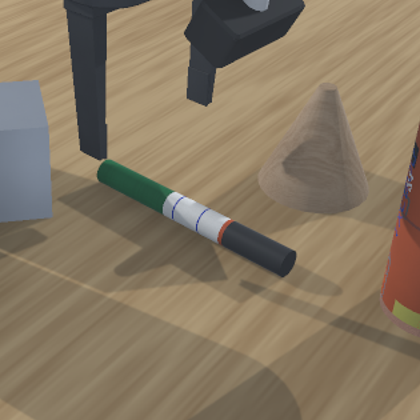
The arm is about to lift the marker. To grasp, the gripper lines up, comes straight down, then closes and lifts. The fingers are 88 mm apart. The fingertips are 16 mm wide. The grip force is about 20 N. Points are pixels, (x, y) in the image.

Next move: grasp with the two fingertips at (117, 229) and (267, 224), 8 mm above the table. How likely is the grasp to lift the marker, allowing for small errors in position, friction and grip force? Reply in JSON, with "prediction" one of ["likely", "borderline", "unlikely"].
{"prediction": "borderline"}
